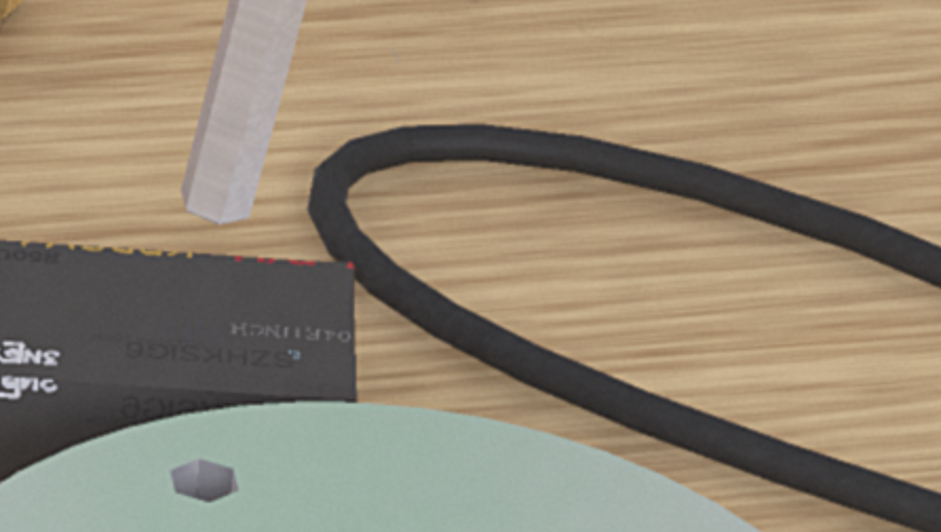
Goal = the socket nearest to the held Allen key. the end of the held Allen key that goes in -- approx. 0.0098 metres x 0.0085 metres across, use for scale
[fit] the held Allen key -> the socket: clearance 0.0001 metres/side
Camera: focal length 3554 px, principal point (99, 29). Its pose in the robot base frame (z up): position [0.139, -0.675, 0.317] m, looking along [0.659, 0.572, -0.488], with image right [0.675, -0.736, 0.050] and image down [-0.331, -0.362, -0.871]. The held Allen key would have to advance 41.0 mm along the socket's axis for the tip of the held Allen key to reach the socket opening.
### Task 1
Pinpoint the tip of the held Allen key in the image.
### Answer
(213, 207)
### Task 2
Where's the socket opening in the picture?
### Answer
(204, 480)
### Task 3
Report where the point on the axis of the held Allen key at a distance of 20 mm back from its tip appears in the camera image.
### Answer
(248, 74)
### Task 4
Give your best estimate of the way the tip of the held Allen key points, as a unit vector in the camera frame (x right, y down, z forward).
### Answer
[-0.21, 0.87, 0.44]
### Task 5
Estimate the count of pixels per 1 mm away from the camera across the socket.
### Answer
4.4
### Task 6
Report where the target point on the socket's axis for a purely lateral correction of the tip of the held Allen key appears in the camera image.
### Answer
(224, 224)
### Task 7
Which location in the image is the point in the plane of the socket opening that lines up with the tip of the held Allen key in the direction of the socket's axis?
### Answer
(194, 462)
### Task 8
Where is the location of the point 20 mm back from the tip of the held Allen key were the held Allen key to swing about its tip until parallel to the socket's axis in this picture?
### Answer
(224, 75)
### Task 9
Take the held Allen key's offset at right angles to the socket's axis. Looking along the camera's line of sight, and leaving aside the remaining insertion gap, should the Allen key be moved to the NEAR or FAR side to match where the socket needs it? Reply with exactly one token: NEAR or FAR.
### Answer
NEAR
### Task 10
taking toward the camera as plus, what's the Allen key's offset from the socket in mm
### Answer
-3.8 mm
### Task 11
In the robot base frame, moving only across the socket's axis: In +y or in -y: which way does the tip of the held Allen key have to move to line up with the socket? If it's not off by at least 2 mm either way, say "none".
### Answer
-y
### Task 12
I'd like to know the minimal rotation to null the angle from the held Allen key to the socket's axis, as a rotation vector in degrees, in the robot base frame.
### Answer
[-5, -8, 0]
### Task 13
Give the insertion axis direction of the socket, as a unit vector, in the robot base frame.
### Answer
[0.00, 0.00, -1.00]
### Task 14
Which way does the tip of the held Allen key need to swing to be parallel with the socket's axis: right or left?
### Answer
Right
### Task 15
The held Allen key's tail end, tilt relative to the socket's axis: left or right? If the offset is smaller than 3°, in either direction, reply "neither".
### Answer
Right
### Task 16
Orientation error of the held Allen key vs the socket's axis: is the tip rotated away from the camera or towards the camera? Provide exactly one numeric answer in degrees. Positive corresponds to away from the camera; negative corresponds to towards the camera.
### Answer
-3
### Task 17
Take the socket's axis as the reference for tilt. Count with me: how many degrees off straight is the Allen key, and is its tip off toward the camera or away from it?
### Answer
3 degrees, toward the camera.
